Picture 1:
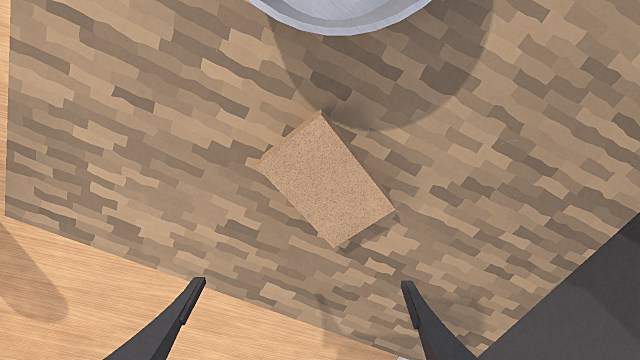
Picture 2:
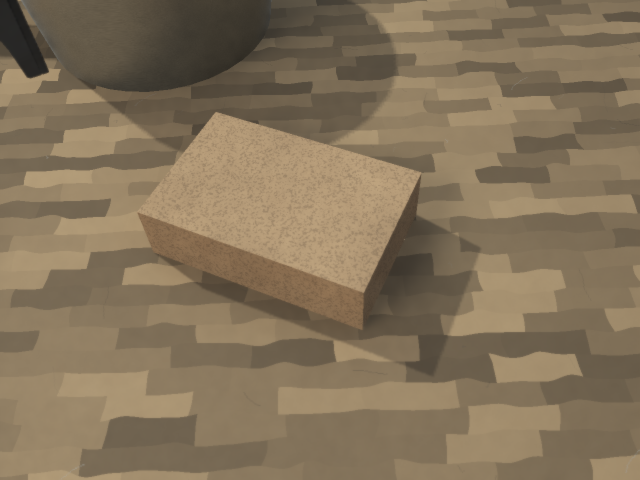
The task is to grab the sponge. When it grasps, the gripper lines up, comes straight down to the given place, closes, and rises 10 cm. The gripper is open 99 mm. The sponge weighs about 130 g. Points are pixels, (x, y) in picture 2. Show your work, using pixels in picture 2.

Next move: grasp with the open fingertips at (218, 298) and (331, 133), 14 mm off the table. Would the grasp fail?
Way in: clear.
The fingers overlap it by 13 mm from their tips.
Width at the pads: 62 mm
Once gripped, the pads press on it head-on.
Weight: about 130 g
Center of mass: (283, 213), 3 mm horizontally from the middle of where it's gripped
The pads can hold that.
Answer: No.
